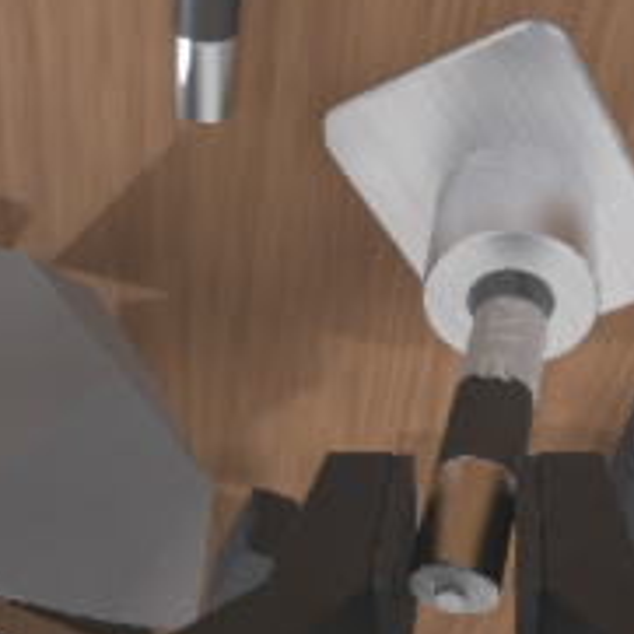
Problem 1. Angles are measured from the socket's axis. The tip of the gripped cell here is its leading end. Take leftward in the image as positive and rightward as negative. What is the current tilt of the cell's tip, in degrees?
-6°
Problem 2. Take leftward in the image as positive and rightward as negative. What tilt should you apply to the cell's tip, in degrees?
6°
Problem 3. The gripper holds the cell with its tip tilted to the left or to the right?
The tip is tilted to the right.
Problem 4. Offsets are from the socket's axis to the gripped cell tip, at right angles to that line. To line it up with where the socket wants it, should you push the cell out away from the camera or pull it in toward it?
Push out
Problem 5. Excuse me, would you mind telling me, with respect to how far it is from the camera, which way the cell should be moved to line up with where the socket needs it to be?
Farther from the camera
